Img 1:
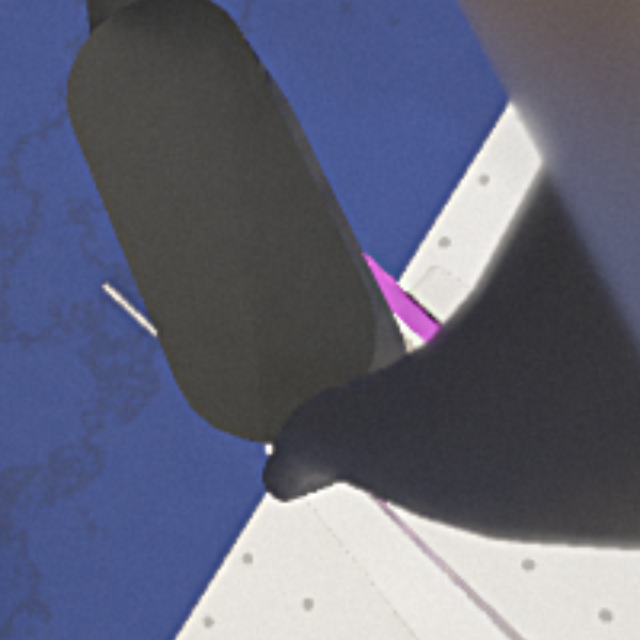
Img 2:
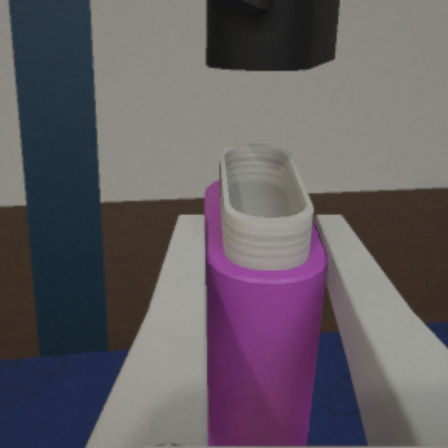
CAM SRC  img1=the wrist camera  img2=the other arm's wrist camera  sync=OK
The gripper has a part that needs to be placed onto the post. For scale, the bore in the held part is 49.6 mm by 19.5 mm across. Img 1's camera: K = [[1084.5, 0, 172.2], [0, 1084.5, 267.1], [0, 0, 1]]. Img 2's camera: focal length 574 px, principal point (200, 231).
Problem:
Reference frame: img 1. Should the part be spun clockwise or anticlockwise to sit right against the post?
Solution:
anticlockwise
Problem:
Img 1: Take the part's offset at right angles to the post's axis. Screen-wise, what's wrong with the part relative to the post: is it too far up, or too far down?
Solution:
It's too far up on the screen.
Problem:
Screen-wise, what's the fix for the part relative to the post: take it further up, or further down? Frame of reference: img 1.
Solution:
Take it further down on the screen.
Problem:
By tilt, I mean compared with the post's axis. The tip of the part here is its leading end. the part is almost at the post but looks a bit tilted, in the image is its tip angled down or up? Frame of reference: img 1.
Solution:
its tip is angled down.
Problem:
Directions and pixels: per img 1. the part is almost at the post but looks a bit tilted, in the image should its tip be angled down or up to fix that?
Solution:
its tip should be angled up.
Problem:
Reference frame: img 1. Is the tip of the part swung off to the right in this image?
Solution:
Yes.
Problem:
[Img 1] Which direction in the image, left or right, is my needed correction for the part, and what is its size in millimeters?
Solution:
Right, 5.9 mm
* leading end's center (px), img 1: (265, 251)
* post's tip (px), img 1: (335, 346)
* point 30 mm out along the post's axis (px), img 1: (306, 333)
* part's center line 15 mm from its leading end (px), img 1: (231, 222)
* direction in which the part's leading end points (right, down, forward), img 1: [0.33, 0.21, 0.92]
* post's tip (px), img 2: (261, 177)
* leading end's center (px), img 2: (276, 62)
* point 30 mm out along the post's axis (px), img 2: (268, 40)
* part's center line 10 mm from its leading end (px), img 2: (279, 15)
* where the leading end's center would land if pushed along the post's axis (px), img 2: (270, 159)
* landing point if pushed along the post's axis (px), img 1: (293, 273)
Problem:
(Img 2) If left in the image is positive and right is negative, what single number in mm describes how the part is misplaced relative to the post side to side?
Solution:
-2.0 mm
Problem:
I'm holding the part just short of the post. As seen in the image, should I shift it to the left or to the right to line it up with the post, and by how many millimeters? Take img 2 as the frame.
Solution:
To the left, 2.0 mm
